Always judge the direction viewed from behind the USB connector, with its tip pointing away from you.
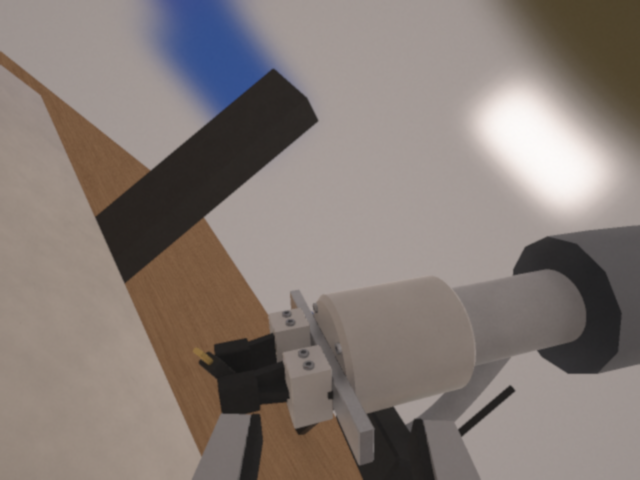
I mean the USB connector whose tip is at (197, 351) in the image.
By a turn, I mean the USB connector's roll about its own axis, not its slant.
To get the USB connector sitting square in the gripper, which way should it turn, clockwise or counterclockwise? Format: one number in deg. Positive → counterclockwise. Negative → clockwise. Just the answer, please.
+26

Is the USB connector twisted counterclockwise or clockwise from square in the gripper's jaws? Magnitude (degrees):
26 degrees clockwise
